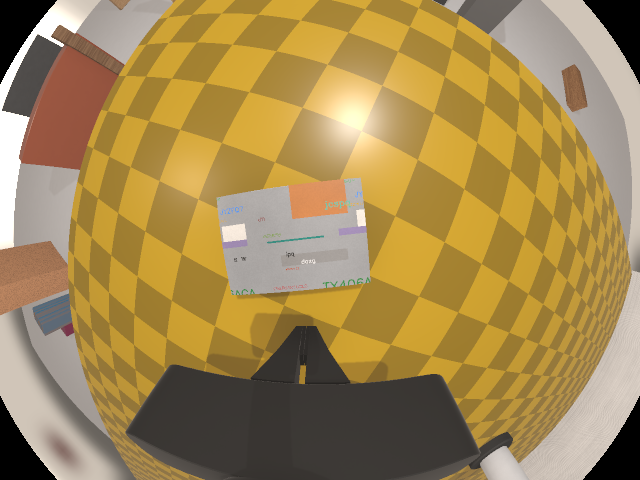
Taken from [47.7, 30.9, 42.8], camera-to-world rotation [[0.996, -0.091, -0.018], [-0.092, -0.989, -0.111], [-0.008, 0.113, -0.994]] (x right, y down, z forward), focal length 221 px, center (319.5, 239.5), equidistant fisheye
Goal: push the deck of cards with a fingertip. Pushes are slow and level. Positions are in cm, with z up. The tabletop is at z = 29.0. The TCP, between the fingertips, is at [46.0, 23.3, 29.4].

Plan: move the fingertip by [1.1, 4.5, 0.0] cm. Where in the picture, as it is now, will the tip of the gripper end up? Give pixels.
[315, 266]

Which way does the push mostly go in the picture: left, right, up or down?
up

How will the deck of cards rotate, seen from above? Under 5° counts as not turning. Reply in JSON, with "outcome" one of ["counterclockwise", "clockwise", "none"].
{"outcome": "counterclockwise"}
